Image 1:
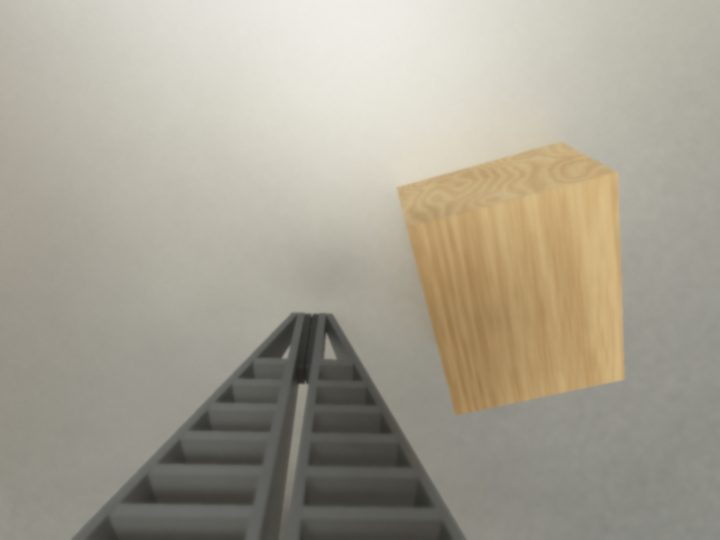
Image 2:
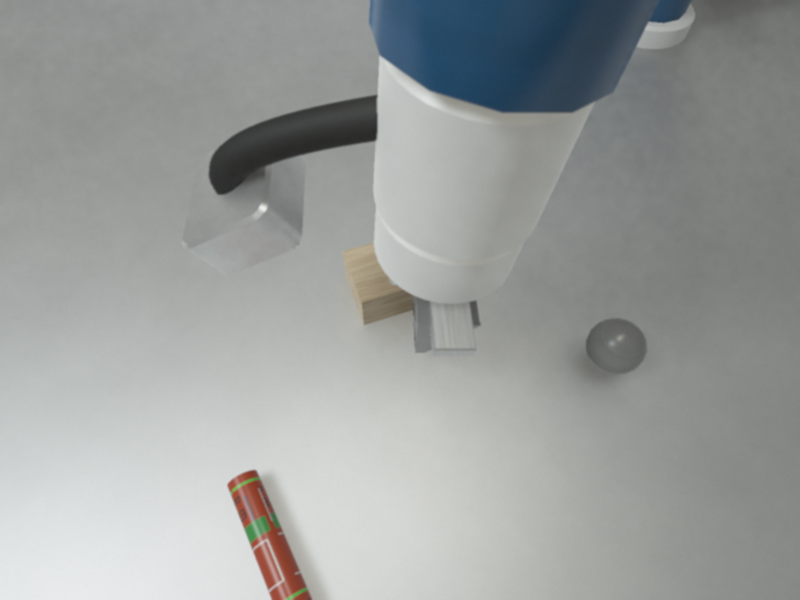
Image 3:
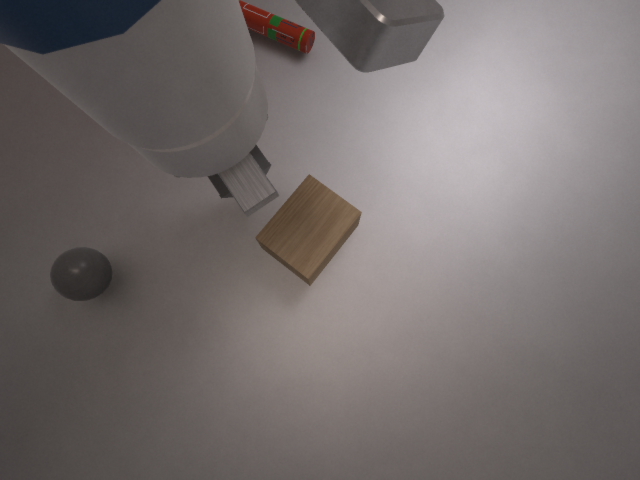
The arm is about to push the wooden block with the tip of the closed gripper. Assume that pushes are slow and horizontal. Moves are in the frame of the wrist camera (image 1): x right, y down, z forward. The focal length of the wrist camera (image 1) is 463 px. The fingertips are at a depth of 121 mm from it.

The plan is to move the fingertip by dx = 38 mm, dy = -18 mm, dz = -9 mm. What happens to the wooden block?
It slides, and turns clockwise by about 20° (seen from above).
